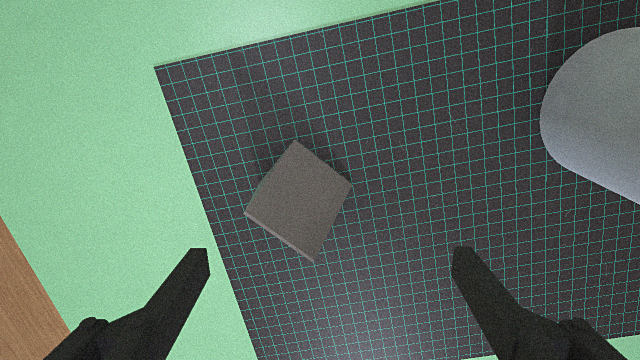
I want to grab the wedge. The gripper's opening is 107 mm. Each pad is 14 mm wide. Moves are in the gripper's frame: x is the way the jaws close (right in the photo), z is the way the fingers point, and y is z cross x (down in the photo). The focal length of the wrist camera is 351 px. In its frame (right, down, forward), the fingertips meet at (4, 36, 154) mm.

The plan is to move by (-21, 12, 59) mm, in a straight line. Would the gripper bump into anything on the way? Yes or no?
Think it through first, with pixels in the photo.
Path of the gripper's tip: (329, 261) to (295, 223)
Height above the table: 86 mm to 26 mm
Nothing is in the way.
Answer: No

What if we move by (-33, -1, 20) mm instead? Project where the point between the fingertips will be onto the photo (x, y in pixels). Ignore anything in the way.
(261, 236)

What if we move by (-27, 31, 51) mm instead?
(284, 258)
